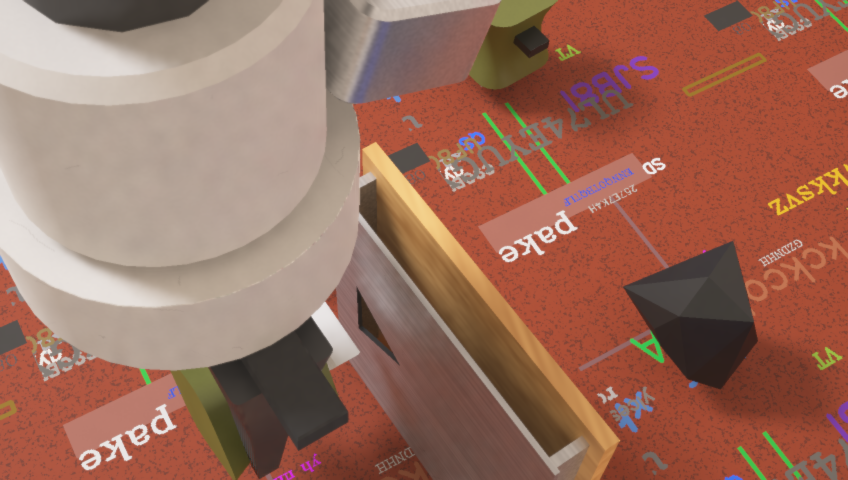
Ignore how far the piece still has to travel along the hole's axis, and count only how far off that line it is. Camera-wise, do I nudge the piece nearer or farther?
nearer
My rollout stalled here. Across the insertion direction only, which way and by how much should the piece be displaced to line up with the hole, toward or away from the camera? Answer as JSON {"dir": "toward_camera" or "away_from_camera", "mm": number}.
{"dir": "toward_camera", "mm": 2.9}
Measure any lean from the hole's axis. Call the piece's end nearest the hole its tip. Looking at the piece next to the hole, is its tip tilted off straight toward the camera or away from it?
Its tip is tilted off away from the camera.
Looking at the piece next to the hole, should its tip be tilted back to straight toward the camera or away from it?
Its tip should be tilted back toward the camera.
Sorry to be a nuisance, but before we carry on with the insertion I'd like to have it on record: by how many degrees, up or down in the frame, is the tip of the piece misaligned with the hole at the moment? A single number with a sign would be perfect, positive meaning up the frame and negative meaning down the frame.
-2°
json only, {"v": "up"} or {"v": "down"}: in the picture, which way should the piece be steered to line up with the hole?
{"v": "down"}
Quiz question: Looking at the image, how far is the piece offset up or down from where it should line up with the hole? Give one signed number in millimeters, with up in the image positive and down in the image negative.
+2.7 mm
